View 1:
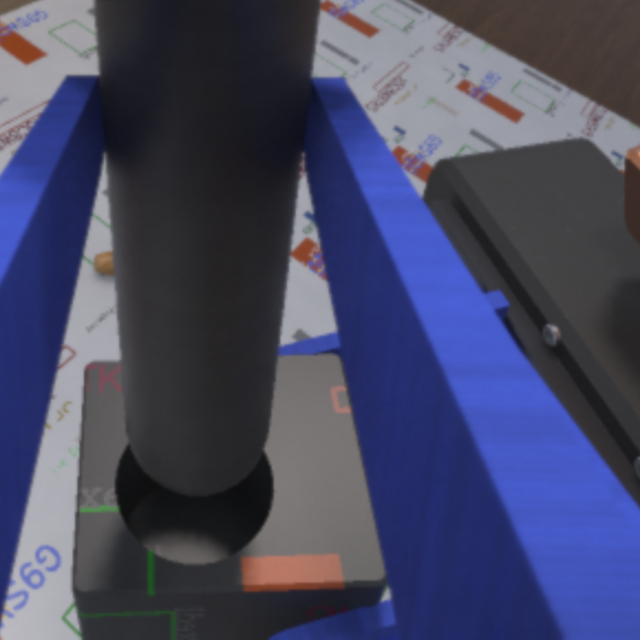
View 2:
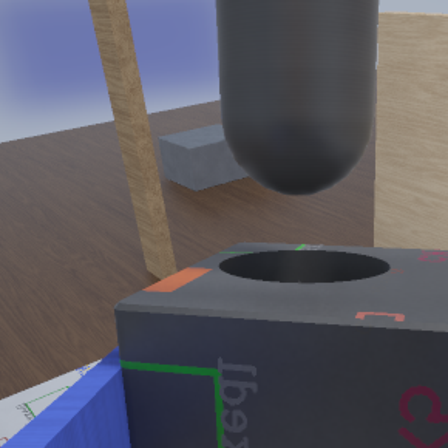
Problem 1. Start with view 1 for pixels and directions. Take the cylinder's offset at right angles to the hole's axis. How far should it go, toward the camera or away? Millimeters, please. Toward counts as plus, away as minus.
-1.2 mm
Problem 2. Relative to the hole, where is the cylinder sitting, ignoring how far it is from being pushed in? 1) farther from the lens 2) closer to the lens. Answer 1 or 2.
2
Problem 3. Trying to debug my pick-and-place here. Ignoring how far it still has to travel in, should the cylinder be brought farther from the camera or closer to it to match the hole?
Farther
